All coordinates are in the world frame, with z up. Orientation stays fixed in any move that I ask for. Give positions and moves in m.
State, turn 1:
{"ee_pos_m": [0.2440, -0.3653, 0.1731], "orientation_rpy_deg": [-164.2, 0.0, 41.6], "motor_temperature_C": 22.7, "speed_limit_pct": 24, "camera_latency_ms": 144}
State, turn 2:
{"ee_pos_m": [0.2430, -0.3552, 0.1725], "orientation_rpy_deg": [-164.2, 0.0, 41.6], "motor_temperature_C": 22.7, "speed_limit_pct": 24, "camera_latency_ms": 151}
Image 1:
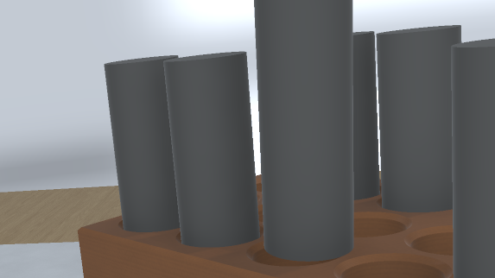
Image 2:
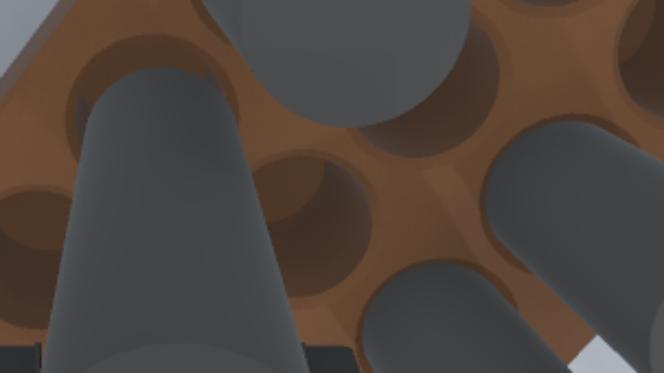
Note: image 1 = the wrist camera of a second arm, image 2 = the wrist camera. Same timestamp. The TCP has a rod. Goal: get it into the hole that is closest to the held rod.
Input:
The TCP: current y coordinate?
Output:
-0.3552
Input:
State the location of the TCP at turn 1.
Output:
[0.2440, -0.3653, 0.1731]
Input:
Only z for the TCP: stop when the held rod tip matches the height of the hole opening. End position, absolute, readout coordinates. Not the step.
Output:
[0.2430, -0.3552, 0.1715]
